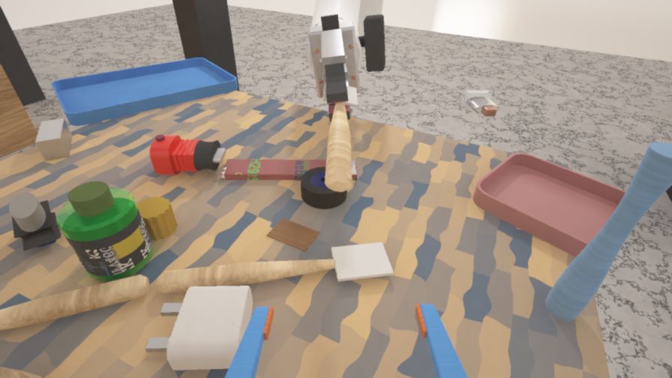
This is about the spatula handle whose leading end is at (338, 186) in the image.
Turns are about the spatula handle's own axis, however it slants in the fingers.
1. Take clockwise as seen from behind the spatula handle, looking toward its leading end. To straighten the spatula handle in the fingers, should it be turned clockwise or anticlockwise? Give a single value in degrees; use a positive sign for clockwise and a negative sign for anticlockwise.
19
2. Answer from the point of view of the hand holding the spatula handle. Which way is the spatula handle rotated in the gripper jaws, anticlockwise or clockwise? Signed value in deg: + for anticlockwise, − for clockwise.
19
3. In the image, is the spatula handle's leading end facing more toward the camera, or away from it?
toward
